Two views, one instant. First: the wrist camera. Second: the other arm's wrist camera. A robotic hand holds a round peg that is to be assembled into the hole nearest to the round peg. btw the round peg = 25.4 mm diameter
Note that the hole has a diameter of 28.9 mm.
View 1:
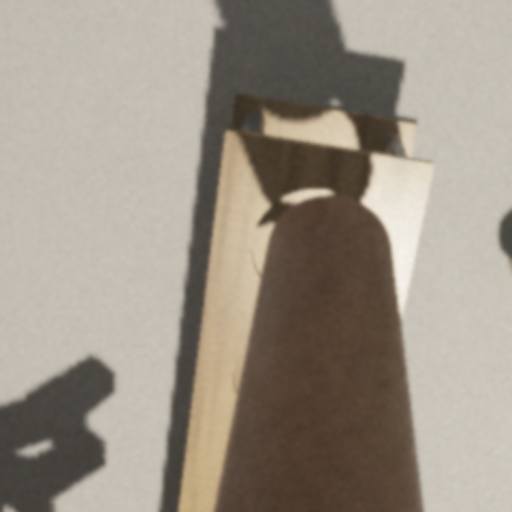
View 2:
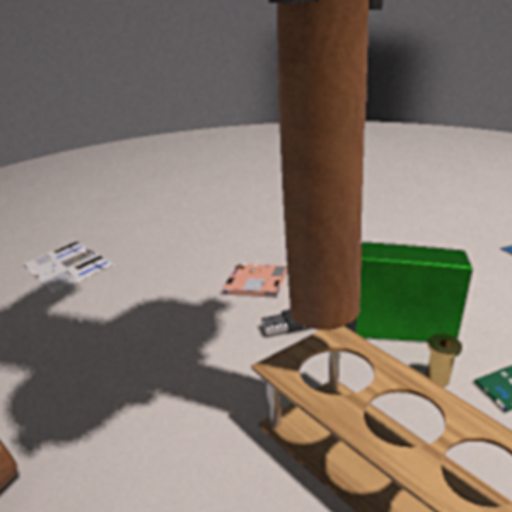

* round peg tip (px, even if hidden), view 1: (330, 250)
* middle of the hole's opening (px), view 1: (315, 249)
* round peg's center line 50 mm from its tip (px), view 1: (325, 370)
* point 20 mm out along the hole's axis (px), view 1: (317, 287)
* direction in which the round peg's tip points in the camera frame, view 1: [-0.09, -0.39, 0.92]
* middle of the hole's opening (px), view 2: (337, 369)
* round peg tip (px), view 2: (324, 313)
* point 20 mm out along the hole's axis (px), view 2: (338, 326)
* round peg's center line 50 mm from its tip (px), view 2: (322, 182)
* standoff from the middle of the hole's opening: 20.7 mm
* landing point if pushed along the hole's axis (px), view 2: (323, 357)
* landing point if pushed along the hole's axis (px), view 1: (327, 214)
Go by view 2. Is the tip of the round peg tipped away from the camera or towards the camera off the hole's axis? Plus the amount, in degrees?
away, 1°
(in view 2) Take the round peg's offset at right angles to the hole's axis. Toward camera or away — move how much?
7.3 mm toward the camera.
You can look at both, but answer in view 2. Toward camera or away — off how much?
7.3 mm away from the camera.
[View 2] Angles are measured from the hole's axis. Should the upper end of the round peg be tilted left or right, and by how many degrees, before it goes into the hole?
Right, 2 degrees
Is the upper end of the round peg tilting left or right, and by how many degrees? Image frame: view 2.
Left, 2 degrees
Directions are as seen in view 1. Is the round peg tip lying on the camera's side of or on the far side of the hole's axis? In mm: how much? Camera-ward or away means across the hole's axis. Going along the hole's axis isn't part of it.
camera's side, 8.4 mm
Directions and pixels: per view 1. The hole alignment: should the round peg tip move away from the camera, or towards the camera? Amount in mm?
away, 8.4 mm
